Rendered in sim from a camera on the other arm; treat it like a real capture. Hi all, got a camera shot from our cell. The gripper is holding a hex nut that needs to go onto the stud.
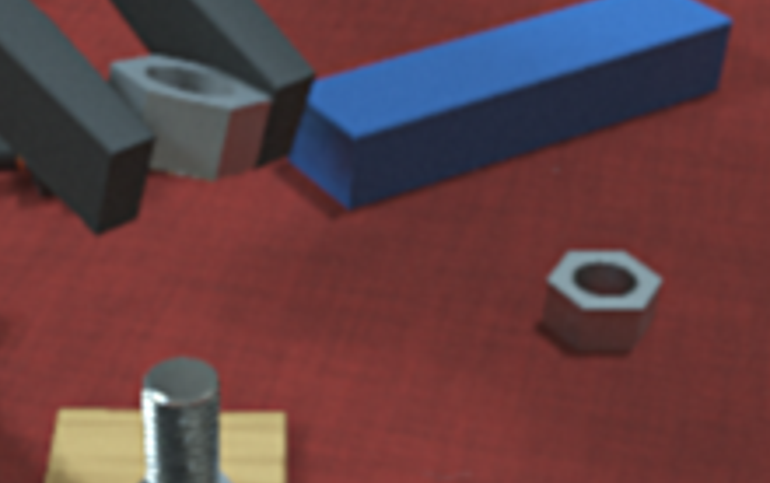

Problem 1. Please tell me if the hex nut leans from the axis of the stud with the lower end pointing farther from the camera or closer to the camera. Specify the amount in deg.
12° closer

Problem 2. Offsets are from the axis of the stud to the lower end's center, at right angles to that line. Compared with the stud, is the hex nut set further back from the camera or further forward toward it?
Further back

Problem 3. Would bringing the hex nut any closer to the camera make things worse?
No

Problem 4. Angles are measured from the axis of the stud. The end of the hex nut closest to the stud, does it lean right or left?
It leans left.

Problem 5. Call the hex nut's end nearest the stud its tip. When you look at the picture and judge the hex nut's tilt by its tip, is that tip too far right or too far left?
The tip is too far left.

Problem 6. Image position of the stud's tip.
(181, 379)

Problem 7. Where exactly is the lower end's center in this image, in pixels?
(175, 153)

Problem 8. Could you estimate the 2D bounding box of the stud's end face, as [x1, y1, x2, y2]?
[143, 356, 219, 402]

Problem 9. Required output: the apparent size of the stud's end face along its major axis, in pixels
76

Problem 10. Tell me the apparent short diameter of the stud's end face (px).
46

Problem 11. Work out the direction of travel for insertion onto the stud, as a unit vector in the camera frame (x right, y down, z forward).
[0.03, 0.75, 0.66]

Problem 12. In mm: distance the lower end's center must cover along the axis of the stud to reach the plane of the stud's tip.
36.5 mm

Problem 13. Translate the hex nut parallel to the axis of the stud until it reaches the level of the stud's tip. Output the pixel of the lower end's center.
(181, 364)
